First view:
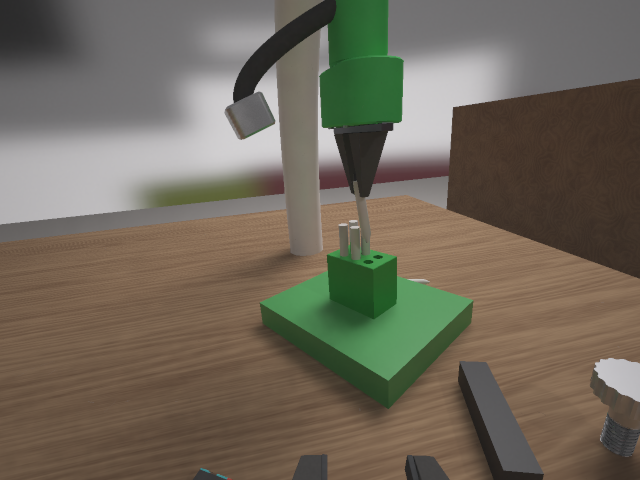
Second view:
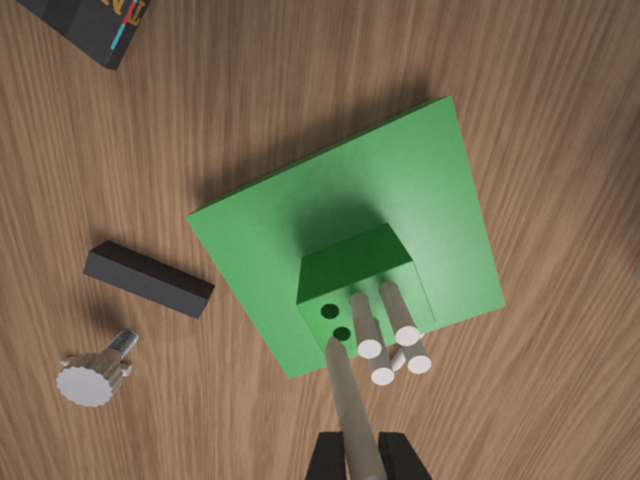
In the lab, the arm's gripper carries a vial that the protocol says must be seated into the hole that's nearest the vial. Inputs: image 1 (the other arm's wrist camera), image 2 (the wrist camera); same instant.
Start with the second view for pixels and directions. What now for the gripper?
Swing the vial's back end 7 degrees to the left and 4 degrees further from the camera, pivoting on its tip. Then guide it straight in.
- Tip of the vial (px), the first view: [367, 242]
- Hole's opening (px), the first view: [368, 261]
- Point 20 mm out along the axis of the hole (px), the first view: [367, 242]
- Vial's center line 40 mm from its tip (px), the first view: [361, 201]
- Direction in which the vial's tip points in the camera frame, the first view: [0.19, 0.95, 0.23]
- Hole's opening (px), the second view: [330, 311]
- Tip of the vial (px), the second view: [331, 338]
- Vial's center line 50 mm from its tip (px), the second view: [361, 453]
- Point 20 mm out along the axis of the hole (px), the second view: [331, 339]
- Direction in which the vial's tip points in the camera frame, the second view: [-0.12, -0.28, 0.95]
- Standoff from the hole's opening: 19.6 mm
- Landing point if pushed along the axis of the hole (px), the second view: [330, 311]
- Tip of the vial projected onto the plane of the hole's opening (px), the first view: [368, 261]

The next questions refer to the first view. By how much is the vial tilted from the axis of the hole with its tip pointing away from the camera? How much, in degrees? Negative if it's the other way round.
-4
